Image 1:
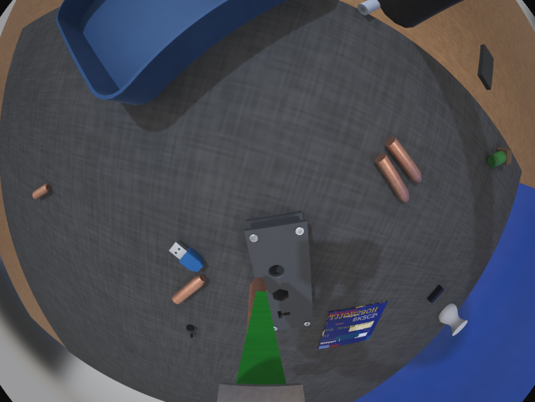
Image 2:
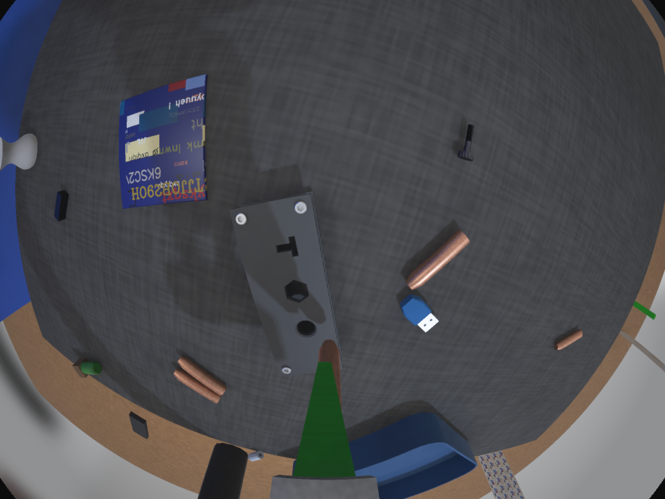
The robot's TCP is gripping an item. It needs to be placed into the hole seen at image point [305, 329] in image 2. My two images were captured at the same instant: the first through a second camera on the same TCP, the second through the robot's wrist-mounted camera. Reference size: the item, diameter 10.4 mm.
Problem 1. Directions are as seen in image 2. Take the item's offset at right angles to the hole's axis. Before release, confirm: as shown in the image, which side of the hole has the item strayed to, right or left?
Right

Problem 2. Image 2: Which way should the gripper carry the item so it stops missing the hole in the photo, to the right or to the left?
It should carry it to the left.

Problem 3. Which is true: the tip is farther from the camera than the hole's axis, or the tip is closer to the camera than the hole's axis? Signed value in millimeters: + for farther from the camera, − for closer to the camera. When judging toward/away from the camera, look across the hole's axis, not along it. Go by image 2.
0.3

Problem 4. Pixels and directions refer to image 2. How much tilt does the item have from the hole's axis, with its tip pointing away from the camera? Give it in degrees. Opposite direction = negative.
-3.0

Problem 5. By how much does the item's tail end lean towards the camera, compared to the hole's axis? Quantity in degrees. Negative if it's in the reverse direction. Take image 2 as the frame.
-3.0
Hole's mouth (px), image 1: (276, 271)
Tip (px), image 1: (258, 281)
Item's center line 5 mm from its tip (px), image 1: (257, 285)
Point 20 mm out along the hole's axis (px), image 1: (278, 290)
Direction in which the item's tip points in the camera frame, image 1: [-0.03, -0.25, 0.97]
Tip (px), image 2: (329, 344)
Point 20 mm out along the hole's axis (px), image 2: (303, 351)
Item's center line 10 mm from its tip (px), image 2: (329, 357)
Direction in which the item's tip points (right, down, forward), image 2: [-0.01, -0.35, 0.94]
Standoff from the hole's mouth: 12.0 mm
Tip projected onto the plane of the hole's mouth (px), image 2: (329, 330)
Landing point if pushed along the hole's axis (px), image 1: (258, 270)
